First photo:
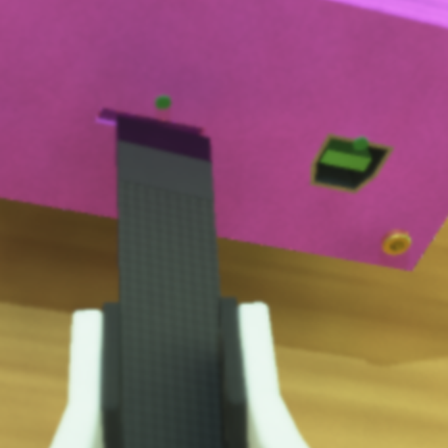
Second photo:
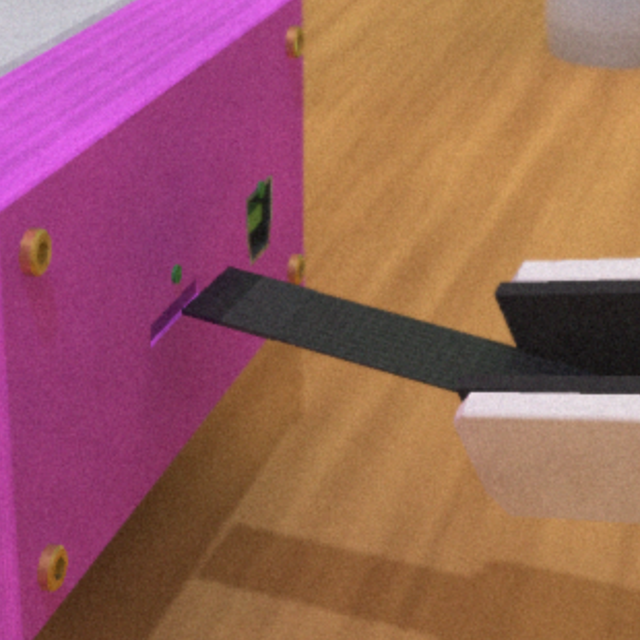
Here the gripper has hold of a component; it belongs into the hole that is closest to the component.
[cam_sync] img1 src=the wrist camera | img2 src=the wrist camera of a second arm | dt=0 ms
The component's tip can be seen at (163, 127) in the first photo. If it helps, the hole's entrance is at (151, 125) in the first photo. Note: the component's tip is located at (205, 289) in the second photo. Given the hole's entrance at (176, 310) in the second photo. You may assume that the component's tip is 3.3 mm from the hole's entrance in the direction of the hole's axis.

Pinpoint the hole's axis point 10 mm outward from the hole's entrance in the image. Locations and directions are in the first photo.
(162, 181)
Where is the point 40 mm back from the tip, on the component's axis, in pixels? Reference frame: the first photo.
(175, 414)
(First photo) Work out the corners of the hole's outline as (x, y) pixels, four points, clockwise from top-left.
(102, 109), (203, 130), (198, 140), (97, 120)
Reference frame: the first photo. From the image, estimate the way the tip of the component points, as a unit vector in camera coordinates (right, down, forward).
[-0.04, -0.74, 0.67]
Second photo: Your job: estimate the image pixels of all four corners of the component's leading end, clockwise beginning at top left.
(181, 309), (229, 266), (228, 270), (181, 314)
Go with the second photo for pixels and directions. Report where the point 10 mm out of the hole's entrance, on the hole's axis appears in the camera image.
(267, 321)
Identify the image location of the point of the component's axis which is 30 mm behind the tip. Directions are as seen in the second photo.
(488, 369)
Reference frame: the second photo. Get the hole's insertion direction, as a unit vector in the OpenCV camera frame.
[-0.95, -0.08, 0.30]
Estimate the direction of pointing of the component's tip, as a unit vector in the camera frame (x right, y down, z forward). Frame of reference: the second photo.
[-0.92, -0.22, 0.31]
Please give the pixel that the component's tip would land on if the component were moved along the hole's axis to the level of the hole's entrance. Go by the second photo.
(175, 285)
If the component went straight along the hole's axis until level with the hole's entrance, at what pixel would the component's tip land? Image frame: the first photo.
(159, 109)
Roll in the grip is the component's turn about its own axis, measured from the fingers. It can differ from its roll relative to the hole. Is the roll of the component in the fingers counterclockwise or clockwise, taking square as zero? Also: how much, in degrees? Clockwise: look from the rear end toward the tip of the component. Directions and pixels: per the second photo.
Clockwise, 23°
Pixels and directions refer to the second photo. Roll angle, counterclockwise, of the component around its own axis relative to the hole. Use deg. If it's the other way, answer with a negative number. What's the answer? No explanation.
0
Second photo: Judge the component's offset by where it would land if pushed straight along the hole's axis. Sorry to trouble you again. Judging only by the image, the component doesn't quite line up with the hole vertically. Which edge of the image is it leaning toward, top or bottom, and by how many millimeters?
Top, 2 mm
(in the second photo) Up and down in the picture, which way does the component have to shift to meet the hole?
Down
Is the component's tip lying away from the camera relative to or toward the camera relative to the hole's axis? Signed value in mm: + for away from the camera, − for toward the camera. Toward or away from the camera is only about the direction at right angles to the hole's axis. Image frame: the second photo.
-1
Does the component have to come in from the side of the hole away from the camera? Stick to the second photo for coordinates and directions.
No
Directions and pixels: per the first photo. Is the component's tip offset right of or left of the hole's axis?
Right
